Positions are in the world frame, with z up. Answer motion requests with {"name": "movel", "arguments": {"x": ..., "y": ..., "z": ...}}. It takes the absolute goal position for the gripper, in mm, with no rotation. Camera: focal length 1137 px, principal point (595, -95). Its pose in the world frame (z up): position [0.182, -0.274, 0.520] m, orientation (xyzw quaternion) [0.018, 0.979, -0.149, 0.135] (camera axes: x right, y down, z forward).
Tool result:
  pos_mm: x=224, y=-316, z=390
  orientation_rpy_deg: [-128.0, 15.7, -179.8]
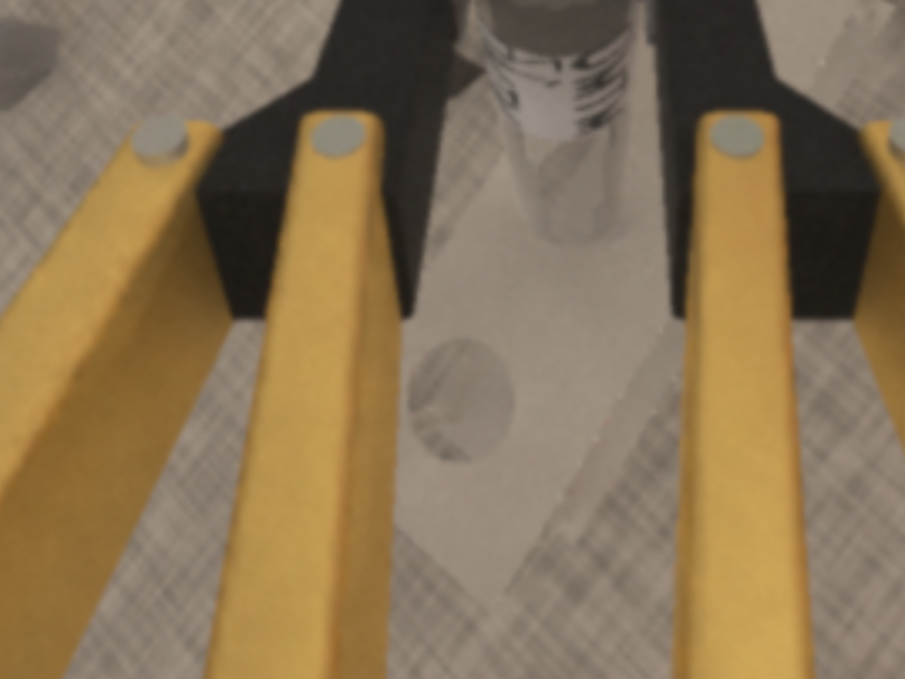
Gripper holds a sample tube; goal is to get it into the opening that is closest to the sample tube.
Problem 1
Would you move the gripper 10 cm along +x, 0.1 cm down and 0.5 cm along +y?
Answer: {"name": "movel", "arguments": {"x": 324, "y": -311, "z": 389}}
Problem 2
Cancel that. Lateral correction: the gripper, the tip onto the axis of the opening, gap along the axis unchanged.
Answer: {"name": "movel", "arguments": {"x": 223, "y": -317, "z": 390}}
